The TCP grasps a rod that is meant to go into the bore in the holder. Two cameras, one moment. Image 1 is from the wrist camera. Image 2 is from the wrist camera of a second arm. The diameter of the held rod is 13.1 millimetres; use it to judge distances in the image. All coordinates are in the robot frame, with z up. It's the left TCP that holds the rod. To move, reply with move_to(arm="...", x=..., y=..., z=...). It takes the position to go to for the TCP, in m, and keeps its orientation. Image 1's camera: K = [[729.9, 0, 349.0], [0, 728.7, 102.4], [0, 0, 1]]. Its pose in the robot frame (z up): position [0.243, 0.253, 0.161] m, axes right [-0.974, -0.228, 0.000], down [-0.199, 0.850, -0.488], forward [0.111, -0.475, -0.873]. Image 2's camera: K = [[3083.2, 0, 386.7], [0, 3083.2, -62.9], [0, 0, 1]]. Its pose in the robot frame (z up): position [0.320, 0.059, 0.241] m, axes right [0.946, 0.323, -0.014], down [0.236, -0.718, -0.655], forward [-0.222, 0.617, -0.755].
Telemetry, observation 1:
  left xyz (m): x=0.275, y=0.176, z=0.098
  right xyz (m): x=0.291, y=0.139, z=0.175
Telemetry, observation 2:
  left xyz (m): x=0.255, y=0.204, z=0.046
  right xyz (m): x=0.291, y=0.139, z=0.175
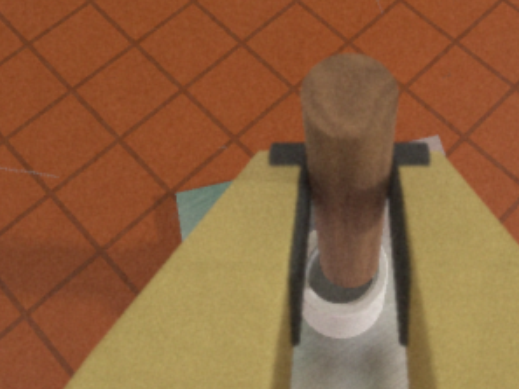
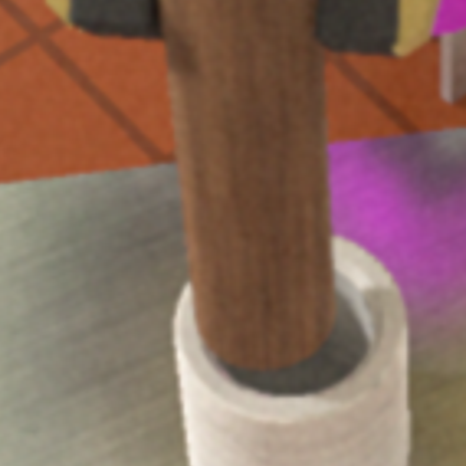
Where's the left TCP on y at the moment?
0.204 m
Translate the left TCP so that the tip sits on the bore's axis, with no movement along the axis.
move_to(arm="left", x=0.257, y=0.206, z=0.046)
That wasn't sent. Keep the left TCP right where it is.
move_to(arm="left", x=0.255, y=0.204, z=0.046)
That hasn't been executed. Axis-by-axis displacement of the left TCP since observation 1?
x=-0.020, y=0.028, z=-0.052
